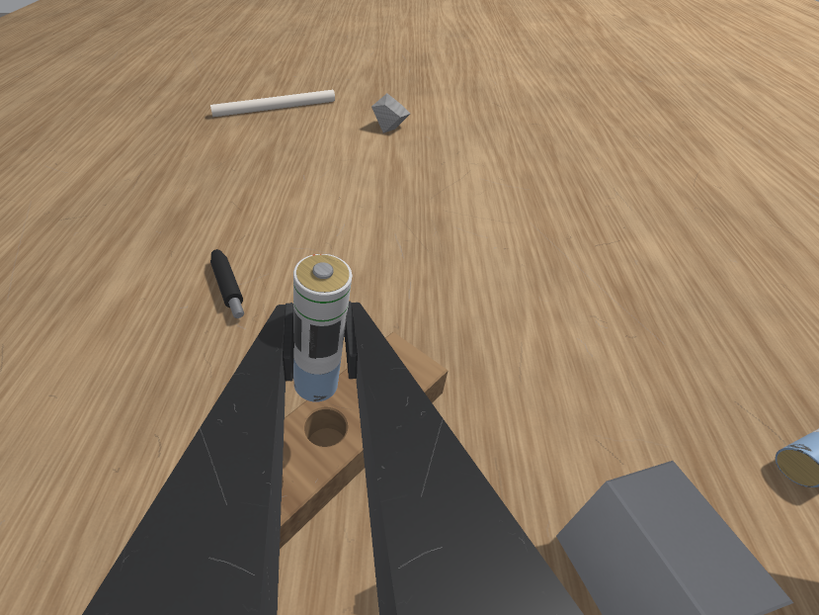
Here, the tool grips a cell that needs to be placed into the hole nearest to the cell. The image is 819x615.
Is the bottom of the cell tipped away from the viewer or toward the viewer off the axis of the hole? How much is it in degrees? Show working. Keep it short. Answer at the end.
If it were straight, the cell would be seen about 36° from end-on
It's seen about 32° from end-on
Its top leans 36 - 32 = 4° toward the viewer, so its bottom points away from the viewer
Answer: 4 degrees away
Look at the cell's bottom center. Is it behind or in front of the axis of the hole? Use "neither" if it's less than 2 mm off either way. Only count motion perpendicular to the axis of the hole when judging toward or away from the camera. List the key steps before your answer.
Bottom at (315, 383), hole at (325, 426)
Gap along the axis ≈ 26.0 mm
Pushed straight in, it lands at (319, 424)
Its miss has a component of 2.2 px away from the viewer
Scale that way ≈ 2.44 px/mm
Offset = 2.2 / 2.44 = 0.9 mm
Answer: neither
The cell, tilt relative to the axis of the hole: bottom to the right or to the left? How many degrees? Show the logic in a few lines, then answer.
Bottom at (315, 383)
50 mm back along its center line: (322, 272)
If it were straight, that would be at (305, 264)
The difference has a component of 16.9 px to the right
At about 4.08 px/mm, that's 16.9 / 4.08 = 4.1 mm
Its top leans asin(4.1 / 50) = 5° that way, so its bottom points to the left
Answer: 5 degrees left
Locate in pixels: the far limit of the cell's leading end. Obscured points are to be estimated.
(314, 364)
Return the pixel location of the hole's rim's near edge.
(326, 445)
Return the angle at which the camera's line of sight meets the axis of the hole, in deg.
30
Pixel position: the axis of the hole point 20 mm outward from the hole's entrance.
(323, 395)
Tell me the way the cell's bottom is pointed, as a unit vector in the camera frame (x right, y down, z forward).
[-0.06, 0.65, 0.75]
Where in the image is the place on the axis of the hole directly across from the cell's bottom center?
(322, 384)
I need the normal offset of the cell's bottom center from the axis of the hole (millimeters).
2.3
